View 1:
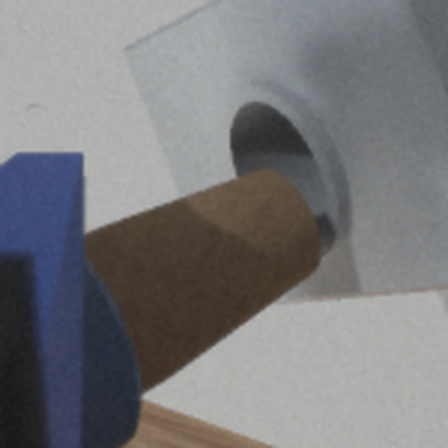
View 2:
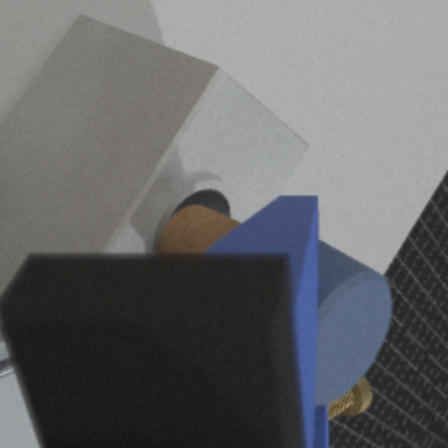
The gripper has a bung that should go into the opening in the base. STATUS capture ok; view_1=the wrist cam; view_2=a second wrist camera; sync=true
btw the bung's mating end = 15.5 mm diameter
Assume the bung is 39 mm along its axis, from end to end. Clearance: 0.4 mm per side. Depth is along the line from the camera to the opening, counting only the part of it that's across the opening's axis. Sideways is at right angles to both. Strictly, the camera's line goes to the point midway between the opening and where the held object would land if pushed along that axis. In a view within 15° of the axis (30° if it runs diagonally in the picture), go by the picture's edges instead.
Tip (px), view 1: [281, 223]
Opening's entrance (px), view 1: [276, 174]
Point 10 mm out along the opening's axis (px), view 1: [199, 210]
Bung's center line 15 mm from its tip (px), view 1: [165, 285]
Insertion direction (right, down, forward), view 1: [0.81, -0.28, 0.52]
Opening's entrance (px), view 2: [197, 230]
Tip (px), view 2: [186, 236]
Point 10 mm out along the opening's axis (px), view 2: [234, 251]
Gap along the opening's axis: 2.6 mm
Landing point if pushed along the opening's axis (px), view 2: [177, 230]
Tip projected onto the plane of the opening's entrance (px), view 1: [301, 213]

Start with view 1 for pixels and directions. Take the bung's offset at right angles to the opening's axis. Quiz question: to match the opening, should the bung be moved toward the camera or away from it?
Away from it

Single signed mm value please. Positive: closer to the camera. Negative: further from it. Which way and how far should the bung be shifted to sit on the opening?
-1.1

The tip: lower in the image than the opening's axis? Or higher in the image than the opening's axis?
Lower

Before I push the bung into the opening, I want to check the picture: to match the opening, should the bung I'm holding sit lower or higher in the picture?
higher

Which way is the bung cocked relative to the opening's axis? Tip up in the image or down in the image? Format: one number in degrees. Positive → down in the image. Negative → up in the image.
-2

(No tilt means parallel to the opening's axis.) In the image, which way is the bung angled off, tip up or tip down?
Tip up
